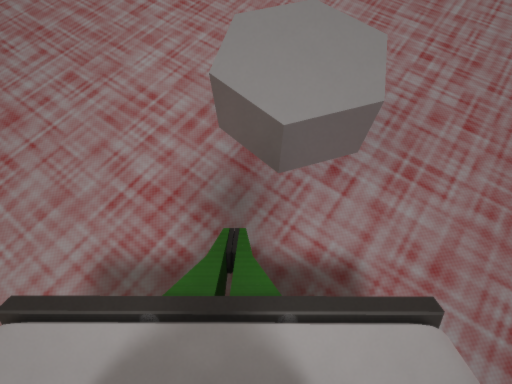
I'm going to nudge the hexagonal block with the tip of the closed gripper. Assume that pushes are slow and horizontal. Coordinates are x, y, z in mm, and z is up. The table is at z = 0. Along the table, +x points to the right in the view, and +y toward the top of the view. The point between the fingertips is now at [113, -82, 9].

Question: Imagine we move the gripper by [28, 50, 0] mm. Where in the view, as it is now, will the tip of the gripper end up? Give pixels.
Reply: [294, 140]

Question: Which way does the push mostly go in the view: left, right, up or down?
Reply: up

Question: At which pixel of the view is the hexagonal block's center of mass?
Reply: [297, 84]

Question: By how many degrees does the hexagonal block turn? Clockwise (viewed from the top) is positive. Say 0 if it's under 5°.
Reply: -7
